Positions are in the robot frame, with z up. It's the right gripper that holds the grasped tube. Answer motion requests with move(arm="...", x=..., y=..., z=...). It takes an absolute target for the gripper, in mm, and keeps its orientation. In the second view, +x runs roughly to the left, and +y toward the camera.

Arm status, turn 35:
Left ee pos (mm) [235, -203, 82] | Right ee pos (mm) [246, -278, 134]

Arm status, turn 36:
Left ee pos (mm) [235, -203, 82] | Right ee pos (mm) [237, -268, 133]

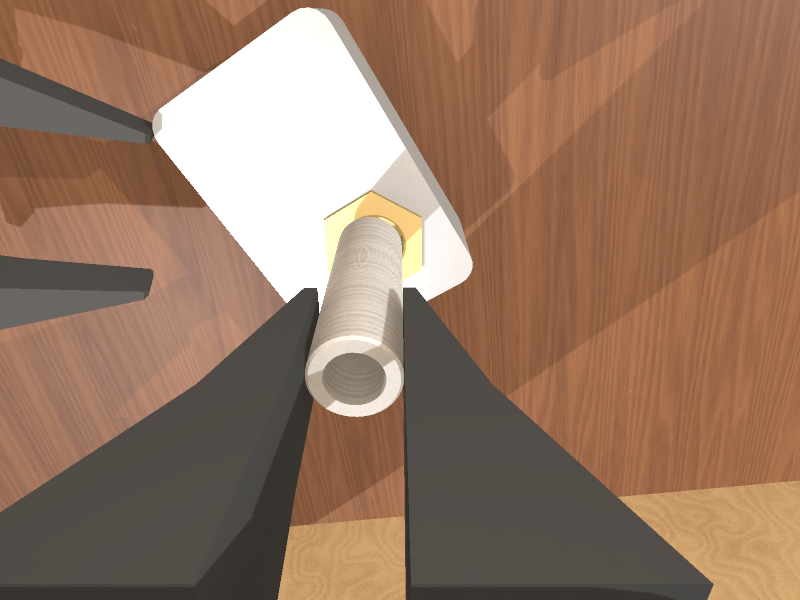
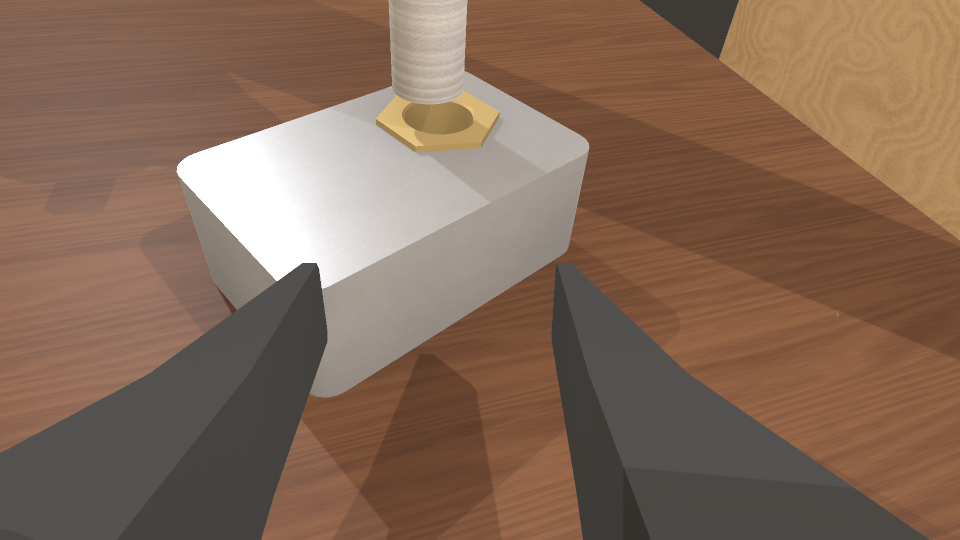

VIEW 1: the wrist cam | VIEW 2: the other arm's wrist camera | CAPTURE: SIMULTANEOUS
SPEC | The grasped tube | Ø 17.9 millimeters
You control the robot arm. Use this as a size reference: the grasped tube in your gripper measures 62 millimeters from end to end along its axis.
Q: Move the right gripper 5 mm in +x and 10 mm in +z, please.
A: move(arm="right", x=242, y=-268, z=143)
